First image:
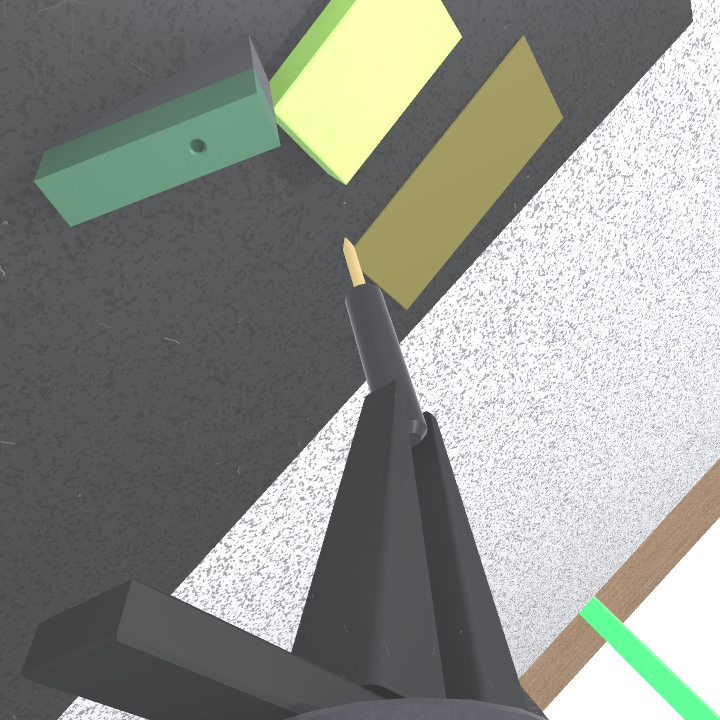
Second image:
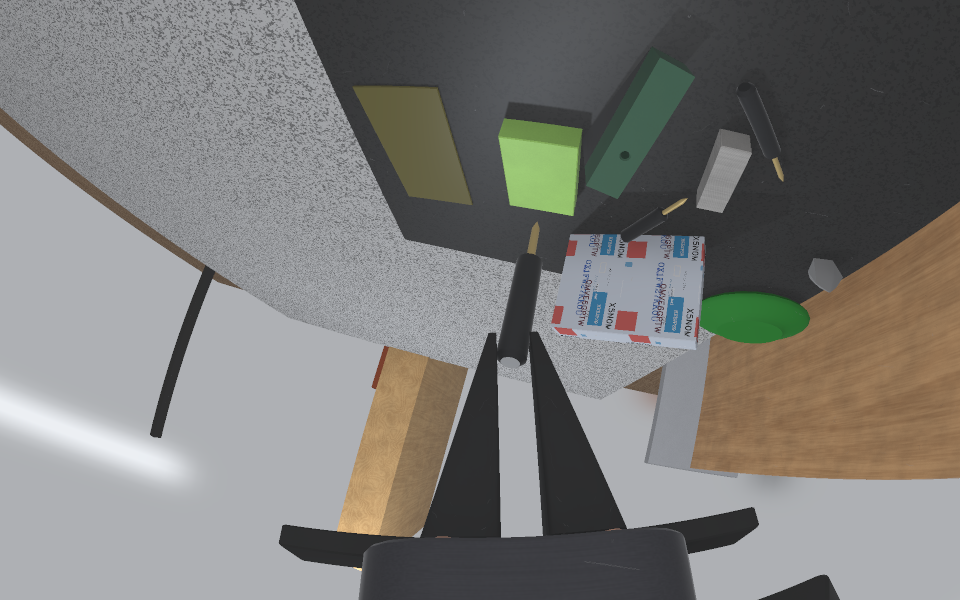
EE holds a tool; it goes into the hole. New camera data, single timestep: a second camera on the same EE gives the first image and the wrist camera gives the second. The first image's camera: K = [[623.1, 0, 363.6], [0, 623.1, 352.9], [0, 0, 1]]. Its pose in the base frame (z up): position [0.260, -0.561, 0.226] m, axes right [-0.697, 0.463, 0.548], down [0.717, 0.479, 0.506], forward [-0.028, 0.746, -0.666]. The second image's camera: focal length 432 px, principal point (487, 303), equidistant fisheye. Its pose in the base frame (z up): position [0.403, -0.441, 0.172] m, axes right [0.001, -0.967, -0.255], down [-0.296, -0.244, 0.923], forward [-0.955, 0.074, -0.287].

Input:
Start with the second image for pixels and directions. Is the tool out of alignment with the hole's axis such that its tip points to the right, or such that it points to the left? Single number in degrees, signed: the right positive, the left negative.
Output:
3
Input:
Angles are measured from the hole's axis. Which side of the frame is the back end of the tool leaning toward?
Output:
Left
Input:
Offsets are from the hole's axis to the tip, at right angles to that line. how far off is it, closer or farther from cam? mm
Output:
farther, 15.5 mm
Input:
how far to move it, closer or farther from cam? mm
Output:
closer, 15.5 mm
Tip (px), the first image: (345, 238)
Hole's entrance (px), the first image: (197, 147)
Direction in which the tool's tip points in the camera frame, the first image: [-0.21, -0.73, 0.65]
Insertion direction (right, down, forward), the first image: [-0.18, -0.70, 0.69]
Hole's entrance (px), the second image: (625, 155)
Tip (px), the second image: (537, 222)
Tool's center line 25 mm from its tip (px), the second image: (530, 259)
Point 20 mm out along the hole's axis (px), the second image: (630, 177)
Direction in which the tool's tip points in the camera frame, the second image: [0.19, -0.74, 0.65]
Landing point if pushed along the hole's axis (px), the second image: (540, 186)
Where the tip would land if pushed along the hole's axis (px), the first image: (331, 187)
